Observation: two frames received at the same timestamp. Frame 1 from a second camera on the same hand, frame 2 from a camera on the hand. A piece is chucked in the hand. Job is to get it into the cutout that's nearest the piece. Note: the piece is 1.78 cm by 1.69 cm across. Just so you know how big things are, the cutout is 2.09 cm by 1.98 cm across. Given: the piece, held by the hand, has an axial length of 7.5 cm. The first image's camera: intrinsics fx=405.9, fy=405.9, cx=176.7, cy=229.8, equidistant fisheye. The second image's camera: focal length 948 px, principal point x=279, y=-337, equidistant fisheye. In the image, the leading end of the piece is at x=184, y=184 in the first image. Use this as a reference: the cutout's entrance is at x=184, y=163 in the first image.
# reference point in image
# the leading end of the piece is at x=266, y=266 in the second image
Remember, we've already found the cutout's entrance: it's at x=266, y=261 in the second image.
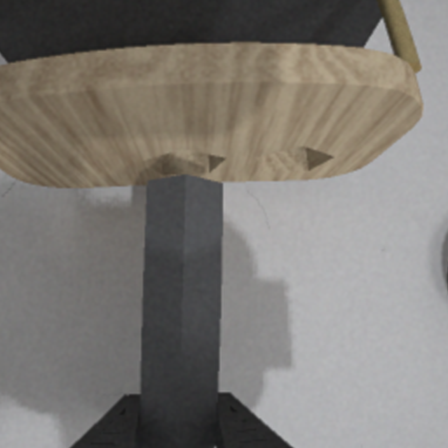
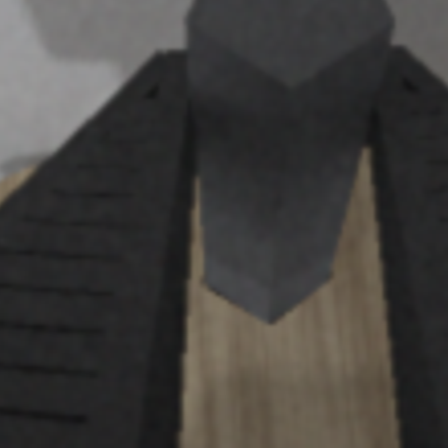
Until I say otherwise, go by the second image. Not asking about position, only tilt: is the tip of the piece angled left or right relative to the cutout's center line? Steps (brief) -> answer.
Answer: Tip at x=266, y=266
50 mm back along its center line: x=279, y=122
If it were straight, that would be at x=253, y=127
The difference has a component of 26.2 px right
At about 9.52 px/mm, that's 26.2 / 9.52 = 2.8 mm
Its tail end leans asin(2.8 / 50) = 3° that way, so its tip points left
=> Left
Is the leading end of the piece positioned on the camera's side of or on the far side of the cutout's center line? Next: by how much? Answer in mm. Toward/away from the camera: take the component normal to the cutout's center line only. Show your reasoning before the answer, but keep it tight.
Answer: The second image: tip at x=266, y=266, cutout at x=266, y=261
The first image: tip at x=184, y=184, cutout at x=184, y=163
Let g be the gap along the axis, d the offset away from the second image's camera, and s the offset to the right in the second image
s ≈ 0.0 mm
In the second image it looks -0.9 mm out along the axis: 0.31 g + 0.95 d = -0.9
In the first image it looks 5.0 mm out along the axis: 0.95 g + 0.31 d + 0.01 s = 5.0
Solving: g = 6.2 mm, d = -3.0 mm
=> Camera's side, 3.0 mm
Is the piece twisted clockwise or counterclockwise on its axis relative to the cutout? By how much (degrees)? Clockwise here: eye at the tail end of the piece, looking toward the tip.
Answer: Clockwise, 3°
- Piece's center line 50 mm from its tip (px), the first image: x=178, y=394
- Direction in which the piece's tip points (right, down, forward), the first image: [0.03, -0.99, 0.15]
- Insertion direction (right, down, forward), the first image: [-0.03, -0.99, 0.16]
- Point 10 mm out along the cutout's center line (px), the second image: x=264, y=241
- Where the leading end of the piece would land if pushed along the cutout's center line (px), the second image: x=267, y=278
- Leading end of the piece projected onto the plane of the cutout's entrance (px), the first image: x=184, y=160
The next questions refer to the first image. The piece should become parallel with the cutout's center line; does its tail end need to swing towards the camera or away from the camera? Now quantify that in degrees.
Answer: Towards, 1°
